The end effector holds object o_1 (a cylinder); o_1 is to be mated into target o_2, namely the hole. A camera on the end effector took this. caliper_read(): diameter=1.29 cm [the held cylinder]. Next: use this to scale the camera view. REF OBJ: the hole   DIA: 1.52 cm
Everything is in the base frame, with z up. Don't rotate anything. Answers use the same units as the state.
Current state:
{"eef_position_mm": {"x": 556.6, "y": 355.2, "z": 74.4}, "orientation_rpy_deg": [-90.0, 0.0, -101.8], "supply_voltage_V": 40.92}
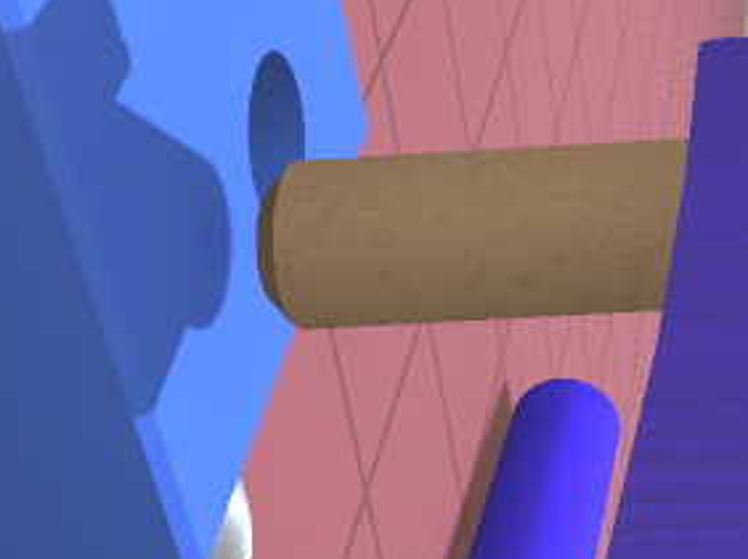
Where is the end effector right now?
{"x": 556.6, "y": 355.2, "z": 74.4}

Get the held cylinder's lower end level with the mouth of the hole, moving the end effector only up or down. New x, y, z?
{"x": 556.6, "y": 355.2, "z": 69.7}
